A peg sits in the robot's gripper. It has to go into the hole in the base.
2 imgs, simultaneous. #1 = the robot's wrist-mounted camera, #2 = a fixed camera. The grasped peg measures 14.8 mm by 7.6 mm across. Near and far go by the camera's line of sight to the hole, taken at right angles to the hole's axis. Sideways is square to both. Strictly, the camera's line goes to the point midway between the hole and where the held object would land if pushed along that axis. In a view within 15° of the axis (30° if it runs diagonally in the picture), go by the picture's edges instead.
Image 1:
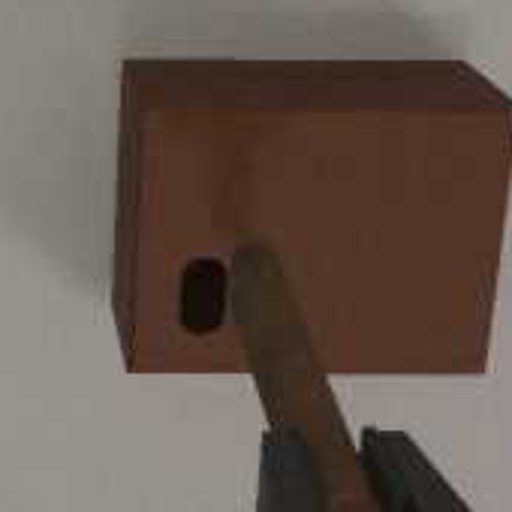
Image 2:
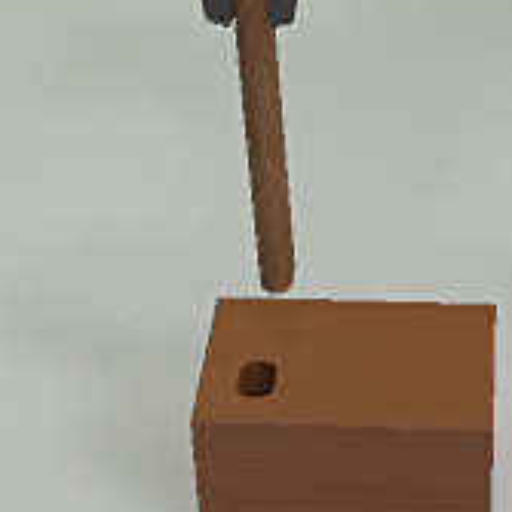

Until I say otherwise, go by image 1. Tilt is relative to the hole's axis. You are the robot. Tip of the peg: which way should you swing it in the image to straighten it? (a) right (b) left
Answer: b
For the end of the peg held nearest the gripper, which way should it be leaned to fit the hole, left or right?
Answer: right
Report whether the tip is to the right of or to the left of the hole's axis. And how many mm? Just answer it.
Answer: right, 9 mm
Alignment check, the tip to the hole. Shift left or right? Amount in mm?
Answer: left, 9 mm
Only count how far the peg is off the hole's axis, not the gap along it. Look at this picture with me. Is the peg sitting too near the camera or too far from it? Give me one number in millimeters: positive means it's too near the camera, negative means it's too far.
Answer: +10 mm
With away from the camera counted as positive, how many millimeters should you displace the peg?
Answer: 10 mm
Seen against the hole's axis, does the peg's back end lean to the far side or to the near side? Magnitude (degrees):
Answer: far side, 1°
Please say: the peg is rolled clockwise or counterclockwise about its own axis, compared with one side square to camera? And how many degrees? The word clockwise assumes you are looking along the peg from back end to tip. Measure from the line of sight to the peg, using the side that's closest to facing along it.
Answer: clockwise, 21°
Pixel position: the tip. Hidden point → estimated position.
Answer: [251, 274]
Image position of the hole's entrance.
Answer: [203, 296]
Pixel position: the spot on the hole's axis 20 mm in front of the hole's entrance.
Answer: [220, 342]
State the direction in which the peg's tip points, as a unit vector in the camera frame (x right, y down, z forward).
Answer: [0.03, -0.36, 0.93]
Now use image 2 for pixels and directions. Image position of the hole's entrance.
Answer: [257, 379]
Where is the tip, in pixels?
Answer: [278, 278]
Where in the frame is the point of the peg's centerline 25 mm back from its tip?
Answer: [269, 182]
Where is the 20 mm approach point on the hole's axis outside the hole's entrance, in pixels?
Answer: [252, 305]
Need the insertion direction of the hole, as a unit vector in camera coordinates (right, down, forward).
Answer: [-0.04, 0.76, 0.65]
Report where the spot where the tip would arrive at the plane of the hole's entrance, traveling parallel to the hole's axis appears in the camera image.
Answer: [282, 350]
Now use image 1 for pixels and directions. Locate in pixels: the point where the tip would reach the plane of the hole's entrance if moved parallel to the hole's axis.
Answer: [232, 233]
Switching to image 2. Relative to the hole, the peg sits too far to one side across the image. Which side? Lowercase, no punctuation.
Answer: right
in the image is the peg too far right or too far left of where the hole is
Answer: too far right
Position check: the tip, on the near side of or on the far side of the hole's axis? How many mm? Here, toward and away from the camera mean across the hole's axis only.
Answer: far side, 12 mm
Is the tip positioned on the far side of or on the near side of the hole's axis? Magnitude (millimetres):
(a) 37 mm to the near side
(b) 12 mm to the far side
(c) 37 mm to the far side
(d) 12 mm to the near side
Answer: b
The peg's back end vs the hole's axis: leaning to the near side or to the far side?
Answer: near side
